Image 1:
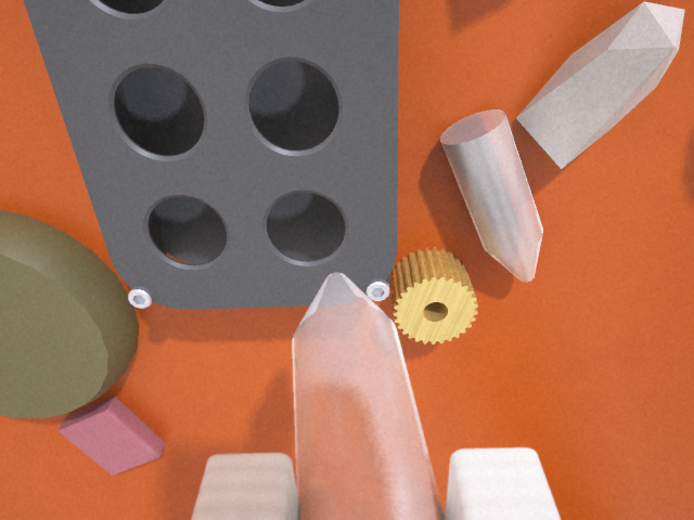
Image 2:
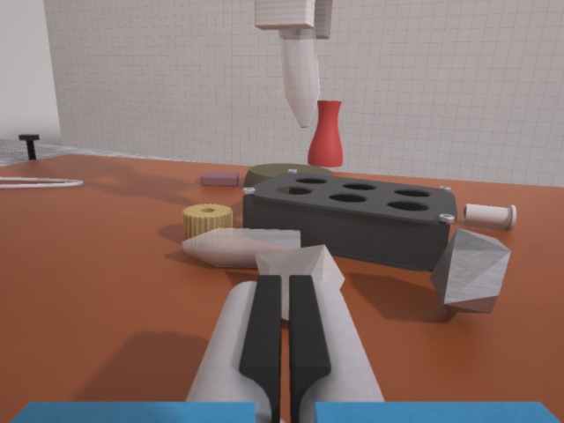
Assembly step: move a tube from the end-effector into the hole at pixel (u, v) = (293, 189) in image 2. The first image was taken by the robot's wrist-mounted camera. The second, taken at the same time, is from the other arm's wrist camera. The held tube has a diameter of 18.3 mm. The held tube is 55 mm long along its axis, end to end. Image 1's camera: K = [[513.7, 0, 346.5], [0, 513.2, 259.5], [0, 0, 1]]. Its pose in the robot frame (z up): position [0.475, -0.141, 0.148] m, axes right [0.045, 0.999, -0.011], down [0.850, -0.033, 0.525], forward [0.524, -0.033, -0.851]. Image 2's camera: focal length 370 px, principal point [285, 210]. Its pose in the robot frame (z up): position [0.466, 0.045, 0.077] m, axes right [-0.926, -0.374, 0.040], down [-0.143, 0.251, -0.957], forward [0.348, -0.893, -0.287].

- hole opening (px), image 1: [305, 229]
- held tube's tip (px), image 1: [336, 281]
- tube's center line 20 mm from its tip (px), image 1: [347, 358]
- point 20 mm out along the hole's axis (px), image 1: [298, 270]
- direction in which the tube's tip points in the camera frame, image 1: [-0.11, -0.61, 0.78]
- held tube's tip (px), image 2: [304, 127]
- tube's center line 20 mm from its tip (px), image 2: [301, 87]
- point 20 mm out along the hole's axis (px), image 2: [295, 156]
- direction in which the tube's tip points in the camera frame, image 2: [0.11, 0.93, 0.35]
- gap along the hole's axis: 37 mm
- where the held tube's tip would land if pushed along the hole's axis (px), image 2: [301, 195]
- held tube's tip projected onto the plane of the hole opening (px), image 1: [340, 200]
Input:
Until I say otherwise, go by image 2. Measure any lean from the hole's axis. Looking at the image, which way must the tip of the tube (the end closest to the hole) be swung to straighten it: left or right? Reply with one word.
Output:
left
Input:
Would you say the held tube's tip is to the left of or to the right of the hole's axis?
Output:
right
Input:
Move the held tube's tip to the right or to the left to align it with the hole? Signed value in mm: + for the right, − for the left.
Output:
-4
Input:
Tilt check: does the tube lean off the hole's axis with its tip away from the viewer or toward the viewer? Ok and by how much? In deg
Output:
4° away
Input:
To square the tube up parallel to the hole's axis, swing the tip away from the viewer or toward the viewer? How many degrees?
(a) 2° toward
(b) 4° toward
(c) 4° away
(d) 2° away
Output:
b
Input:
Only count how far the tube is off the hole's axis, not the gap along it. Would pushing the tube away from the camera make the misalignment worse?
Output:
No
